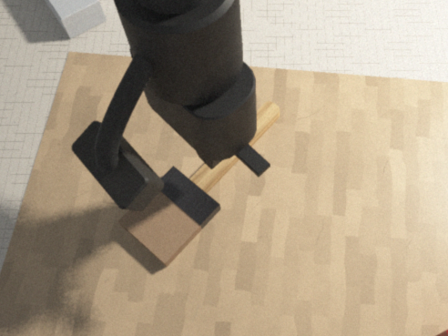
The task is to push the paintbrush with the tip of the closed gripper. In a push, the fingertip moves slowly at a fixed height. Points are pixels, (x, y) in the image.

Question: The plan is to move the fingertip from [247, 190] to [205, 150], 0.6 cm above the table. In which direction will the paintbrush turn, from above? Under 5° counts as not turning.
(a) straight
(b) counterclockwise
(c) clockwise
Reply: b
